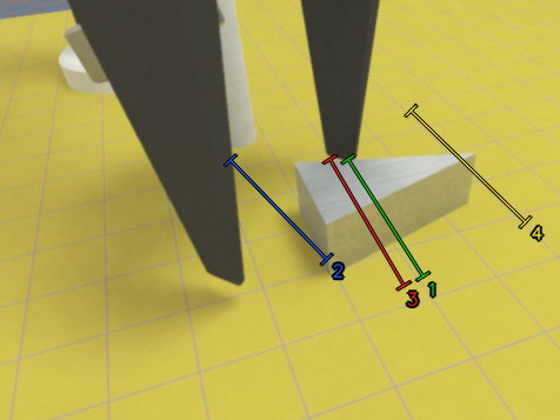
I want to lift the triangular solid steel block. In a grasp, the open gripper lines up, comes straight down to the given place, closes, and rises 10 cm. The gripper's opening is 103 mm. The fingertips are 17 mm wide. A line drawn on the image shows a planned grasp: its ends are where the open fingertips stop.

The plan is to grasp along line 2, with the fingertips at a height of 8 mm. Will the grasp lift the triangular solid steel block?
No
